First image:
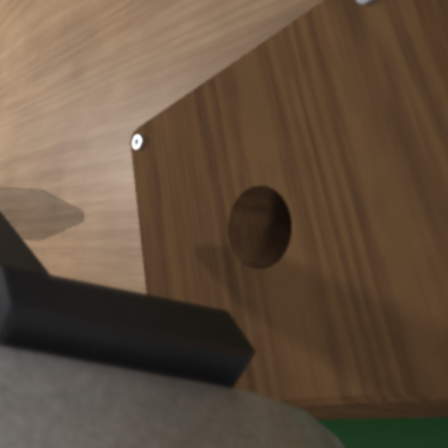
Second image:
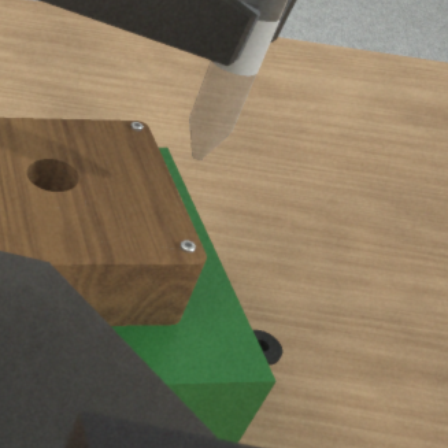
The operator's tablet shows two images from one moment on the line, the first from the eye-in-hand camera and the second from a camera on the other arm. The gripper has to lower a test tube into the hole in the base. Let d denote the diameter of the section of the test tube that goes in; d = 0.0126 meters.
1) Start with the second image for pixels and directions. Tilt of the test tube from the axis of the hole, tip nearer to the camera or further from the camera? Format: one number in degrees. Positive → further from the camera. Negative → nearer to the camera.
-6.2

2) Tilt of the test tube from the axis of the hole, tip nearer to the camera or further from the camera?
Nearer

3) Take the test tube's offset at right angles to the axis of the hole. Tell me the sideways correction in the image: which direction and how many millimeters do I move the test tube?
Left, 40.1 mm

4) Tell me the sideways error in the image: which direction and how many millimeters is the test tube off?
Right, 40.1 mm

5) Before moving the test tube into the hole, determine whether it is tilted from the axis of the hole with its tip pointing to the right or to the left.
Left
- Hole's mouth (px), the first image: [258, 226]
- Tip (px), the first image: [81, 216]
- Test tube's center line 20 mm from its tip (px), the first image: [6, 212]
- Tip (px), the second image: [197, 157]
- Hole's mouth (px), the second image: [52, 175]
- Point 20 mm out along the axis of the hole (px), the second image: [63, 121]
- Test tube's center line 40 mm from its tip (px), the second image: [249, 27]
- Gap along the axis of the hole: 16.2 mm
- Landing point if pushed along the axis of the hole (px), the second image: [182, 199]
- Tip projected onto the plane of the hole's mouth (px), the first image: [137, 225]

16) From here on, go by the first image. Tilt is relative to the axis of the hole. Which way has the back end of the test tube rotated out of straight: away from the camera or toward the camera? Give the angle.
Away from the camera, 2.3°

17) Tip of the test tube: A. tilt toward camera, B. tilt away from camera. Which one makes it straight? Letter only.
B
